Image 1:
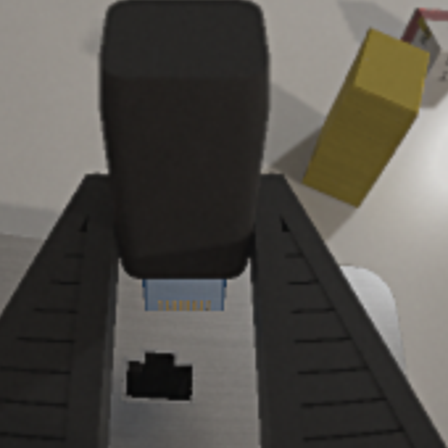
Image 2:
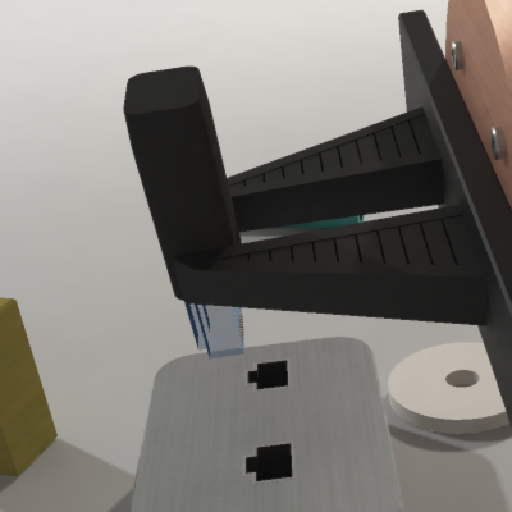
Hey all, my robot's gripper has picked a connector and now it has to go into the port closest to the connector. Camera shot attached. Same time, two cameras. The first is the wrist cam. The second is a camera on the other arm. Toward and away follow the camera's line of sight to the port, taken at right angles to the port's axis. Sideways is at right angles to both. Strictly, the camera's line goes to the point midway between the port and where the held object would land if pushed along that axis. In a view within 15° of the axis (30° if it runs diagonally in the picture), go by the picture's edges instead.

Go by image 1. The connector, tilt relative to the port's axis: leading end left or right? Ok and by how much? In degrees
Right, 10°
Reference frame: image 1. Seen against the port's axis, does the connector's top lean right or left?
Left
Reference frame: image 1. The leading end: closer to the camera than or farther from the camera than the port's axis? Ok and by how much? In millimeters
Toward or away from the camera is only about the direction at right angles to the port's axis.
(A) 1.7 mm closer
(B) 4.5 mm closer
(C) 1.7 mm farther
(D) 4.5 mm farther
D
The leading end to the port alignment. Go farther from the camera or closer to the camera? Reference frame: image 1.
Closer
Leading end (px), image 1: (184, 293)
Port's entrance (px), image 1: (159, 381)
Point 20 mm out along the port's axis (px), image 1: (175, 345)
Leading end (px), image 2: (227, 338)
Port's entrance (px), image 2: (274, 462)
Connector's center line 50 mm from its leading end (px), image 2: (162, 91)
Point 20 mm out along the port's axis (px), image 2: (260, 379)
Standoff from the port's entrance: 30.0 mm
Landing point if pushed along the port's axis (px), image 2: (250, 465)
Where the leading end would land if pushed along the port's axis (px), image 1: (158, 357)
